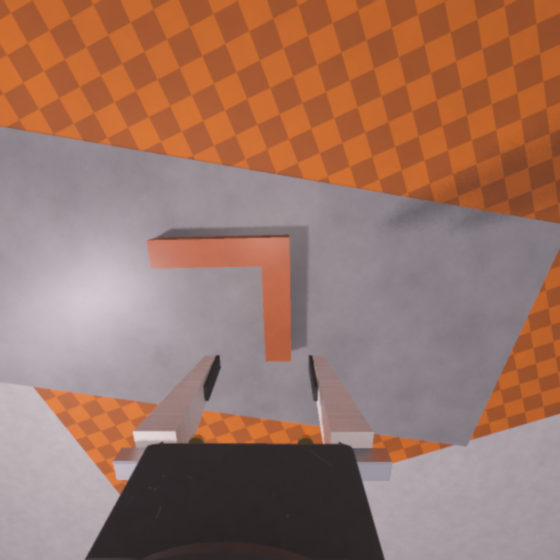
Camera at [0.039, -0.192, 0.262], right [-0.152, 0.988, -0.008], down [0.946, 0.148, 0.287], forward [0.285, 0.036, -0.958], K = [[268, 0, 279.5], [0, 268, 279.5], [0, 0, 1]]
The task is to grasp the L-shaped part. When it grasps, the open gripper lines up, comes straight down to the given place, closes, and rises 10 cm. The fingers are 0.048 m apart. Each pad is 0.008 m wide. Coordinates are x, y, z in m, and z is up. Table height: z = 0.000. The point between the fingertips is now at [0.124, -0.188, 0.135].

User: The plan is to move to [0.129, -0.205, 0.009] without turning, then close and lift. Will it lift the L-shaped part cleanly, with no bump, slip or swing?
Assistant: No.
